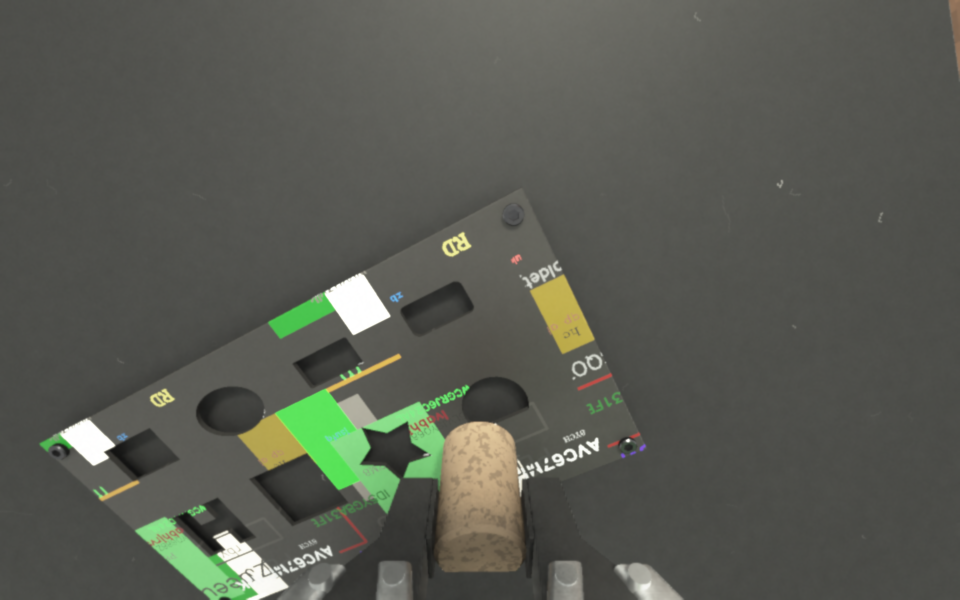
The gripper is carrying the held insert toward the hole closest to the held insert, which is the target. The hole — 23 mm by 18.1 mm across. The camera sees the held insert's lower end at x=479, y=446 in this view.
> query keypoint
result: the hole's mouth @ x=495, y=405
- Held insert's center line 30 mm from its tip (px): x=480, y=537
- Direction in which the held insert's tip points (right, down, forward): [-0.01, -0.46, 0.89]
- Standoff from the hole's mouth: 12.7 mm
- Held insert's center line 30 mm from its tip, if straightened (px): x=477, y=527
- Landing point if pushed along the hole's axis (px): x=479, y=421
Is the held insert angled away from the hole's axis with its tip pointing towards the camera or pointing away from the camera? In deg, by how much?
Towards, 7 degrees
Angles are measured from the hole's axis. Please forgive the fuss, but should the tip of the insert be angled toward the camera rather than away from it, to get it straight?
No
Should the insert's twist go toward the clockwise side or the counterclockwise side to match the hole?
counterclockwise
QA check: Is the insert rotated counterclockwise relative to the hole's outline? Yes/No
No
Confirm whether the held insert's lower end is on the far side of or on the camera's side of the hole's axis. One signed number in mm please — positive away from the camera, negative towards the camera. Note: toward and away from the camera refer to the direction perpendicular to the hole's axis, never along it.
6.2
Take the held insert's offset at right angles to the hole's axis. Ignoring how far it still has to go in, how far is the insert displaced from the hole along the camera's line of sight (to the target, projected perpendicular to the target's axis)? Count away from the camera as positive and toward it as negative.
+6.2 mm
